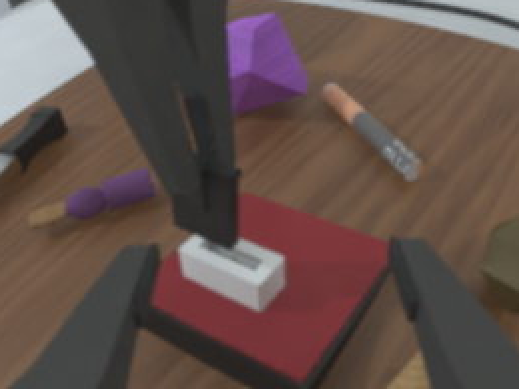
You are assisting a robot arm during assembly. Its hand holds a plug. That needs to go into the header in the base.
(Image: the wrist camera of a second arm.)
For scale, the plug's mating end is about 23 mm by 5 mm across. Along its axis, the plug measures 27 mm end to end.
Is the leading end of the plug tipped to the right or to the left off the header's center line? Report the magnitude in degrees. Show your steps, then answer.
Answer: Leading end at [205, 235]
20 mm back along its center line: [202, 181]
If it were straight, that would be at [197, 182]
The difference has a component of 5.0 px to the right
At about 3.36 px/mm, that's 5.0 / 3.36 = 1.5 mm
Its rear end leans asin(1.5 / 20) = 4° that way, so its leading end points to the left
So: 4° left
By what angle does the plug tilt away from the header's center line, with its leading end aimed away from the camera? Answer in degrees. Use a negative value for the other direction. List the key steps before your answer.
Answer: Leading end at [205, 235]
20 mm back along its center line: [202, 181]
If it were straight, that would be at [197, 182]
The difference has a component of 0.7 px further from the camera
At about 1.77 px/mm, that's 0.7 / 1.77 = 0.4 mm
Its rear end leans asin(0.4 / 20) = 1° that way, so its leading end points nearer to the camera
So: -1
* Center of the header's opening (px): [230, 253]
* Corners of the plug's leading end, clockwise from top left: [173, 226], [183, 219], [238, 244], [229, 252]
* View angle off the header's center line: 50°
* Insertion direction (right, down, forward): [0.02, 0.77, 0.63]
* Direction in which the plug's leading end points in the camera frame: [-0.05, 0.79, 0.61]
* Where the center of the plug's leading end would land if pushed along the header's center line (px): [207, 254]
